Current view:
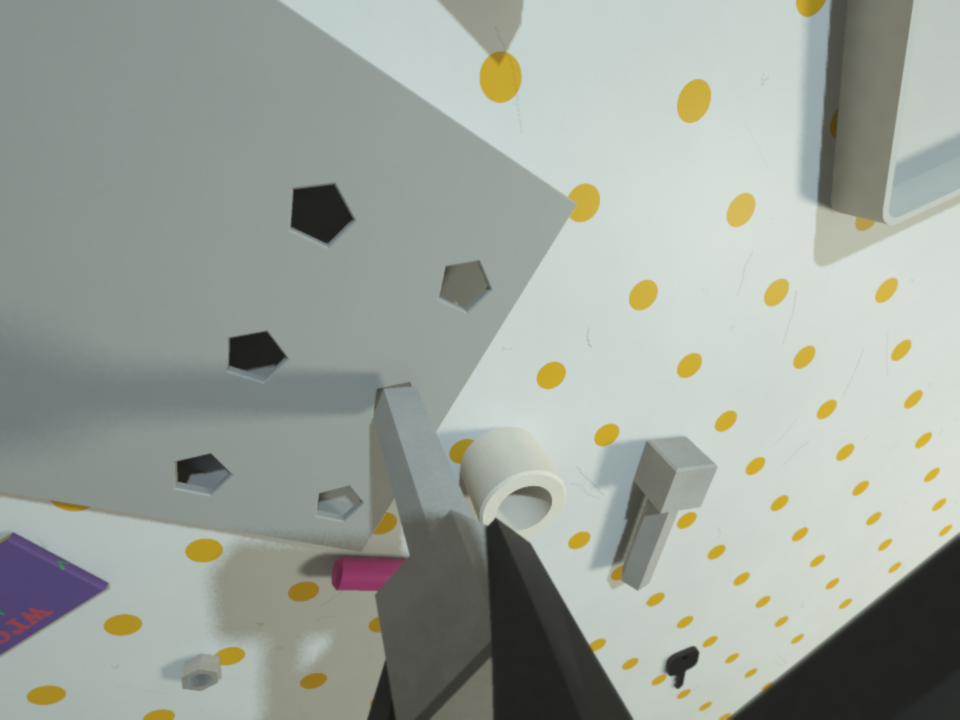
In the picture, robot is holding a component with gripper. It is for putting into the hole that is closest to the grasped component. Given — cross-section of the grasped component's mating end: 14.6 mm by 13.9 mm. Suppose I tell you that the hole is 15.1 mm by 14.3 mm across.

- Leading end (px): (399,406)
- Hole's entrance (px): (396,404)
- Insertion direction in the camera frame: [-0.29, -0.47, 0.84]
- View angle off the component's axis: 34 degrees
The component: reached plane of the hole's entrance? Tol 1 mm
No
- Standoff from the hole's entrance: 8 mm
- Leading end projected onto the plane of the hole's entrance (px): (395,391)
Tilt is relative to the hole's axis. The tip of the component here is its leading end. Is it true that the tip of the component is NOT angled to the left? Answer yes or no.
no
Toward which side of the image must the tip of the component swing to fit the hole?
Right
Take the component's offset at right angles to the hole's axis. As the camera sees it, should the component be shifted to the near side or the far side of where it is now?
the far side
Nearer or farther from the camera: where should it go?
farther
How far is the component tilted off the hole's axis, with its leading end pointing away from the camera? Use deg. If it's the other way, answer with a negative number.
+1
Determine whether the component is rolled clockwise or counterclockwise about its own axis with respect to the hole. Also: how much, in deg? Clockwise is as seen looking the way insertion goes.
11 degrees clockwise
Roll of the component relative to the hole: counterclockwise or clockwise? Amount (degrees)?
11 degrees clockwise
